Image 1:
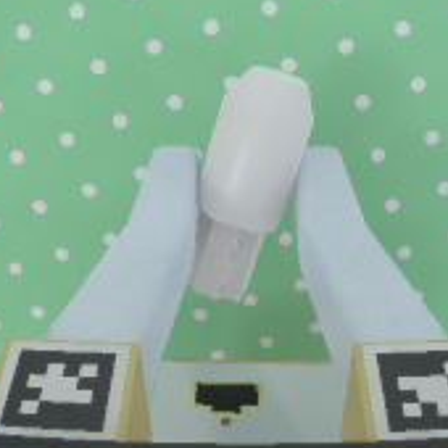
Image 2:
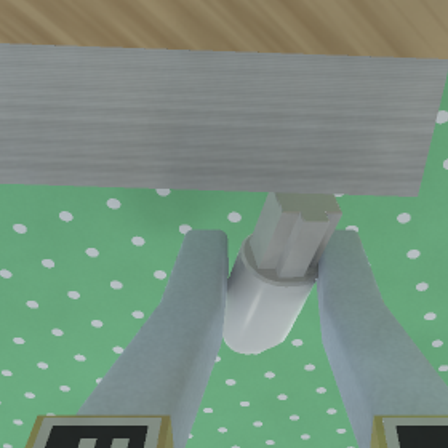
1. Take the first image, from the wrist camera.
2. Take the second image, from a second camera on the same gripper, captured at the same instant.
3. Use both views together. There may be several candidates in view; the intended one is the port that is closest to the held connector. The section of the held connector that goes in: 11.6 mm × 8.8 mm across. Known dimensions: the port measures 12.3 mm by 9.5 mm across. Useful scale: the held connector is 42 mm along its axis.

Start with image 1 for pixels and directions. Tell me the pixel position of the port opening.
(226, 394)
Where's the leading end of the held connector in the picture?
(213, 285)
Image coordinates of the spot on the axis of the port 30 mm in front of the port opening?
(230, 261)
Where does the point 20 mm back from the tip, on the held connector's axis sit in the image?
(243, 189)
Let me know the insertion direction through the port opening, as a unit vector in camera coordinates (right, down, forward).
[-0.03, 0.94, 0.35]
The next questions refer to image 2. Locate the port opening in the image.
(298, 102)
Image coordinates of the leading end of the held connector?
(307, 198)
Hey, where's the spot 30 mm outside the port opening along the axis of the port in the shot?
(288, 250)
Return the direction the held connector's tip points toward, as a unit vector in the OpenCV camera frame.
[0.28, -0.66, -0.70]
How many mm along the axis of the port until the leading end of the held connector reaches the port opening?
22.2 mm
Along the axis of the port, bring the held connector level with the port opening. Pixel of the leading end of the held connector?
(317, 85)
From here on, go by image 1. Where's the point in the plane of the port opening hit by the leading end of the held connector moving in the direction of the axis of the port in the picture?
(212, 379)
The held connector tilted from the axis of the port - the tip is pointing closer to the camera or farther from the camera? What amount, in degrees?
1° closer
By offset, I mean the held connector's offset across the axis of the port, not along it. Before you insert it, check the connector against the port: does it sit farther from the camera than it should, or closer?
Farther
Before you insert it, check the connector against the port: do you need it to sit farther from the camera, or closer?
Closer
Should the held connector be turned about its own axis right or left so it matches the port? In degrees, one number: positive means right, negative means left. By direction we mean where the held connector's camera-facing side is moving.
17
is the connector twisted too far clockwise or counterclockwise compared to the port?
clockwise
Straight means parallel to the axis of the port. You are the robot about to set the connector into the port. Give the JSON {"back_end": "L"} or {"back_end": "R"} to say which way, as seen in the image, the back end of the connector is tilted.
{"back_end": "R"}
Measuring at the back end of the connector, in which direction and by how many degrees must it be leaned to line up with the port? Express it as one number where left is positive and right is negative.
+15°
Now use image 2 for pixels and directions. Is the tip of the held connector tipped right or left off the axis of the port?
right
